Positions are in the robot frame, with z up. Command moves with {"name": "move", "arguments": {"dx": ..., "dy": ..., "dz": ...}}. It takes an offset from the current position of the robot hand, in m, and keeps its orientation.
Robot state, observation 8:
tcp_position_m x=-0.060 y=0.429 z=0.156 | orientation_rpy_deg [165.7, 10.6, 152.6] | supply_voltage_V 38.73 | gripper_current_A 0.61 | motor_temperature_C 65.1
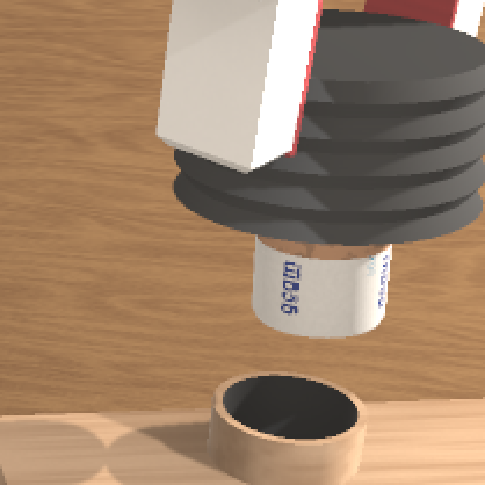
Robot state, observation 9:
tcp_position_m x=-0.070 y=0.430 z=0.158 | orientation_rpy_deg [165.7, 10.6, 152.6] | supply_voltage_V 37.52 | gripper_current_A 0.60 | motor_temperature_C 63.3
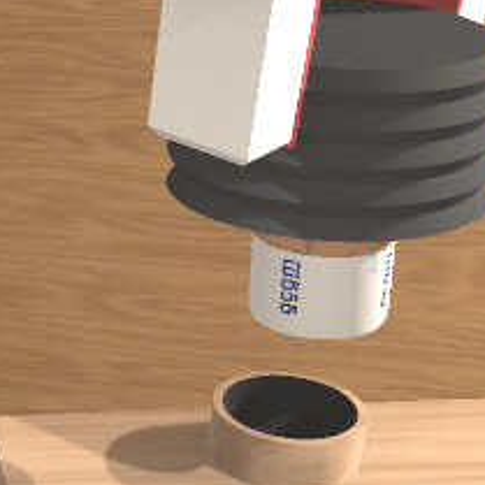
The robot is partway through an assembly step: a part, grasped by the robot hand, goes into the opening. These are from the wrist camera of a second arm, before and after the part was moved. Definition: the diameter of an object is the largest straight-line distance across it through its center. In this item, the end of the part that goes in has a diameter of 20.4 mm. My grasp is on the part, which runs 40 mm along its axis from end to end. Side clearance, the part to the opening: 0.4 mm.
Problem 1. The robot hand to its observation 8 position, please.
{"name": "move", "arguments": {"dx": 0.010, "dy": -0.001, "dz": -0.002}}
